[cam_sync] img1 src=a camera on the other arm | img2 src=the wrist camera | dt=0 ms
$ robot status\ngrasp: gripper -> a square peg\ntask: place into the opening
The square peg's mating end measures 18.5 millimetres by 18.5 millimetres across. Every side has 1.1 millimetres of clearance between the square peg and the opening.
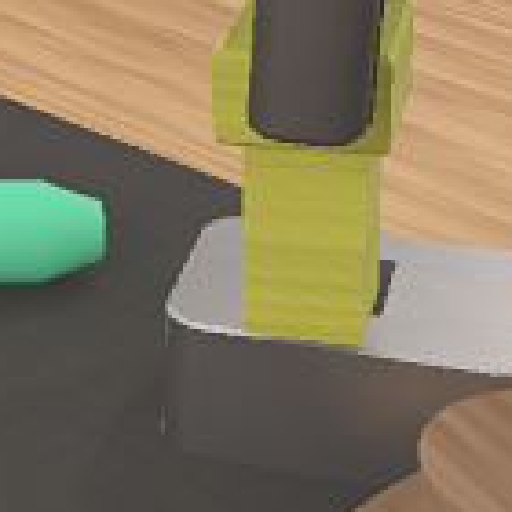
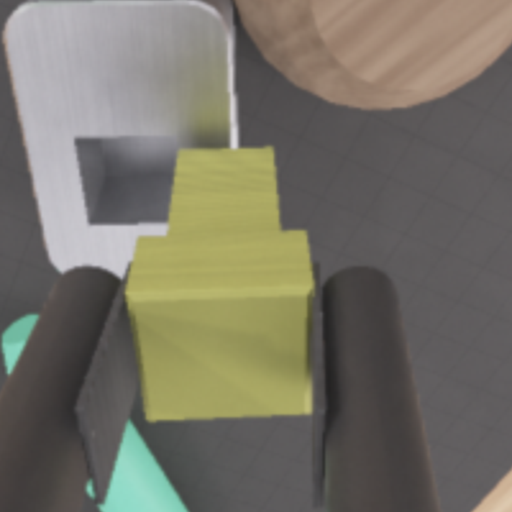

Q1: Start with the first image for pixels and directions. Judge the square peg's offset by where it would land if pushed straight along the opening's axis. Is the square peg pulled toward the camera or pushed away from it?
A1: pulled

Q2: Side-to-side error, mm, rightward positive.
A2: -2.3 mm

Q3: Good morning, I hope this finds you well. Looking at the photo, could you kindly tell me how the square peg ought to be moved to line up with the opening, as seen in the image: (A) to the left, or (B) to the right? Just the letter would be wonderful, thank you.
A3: B

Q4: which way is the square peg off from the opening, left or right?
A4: left

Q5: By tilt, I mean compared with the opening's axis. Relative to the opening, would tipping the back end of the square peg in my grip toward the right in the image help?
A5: Yes
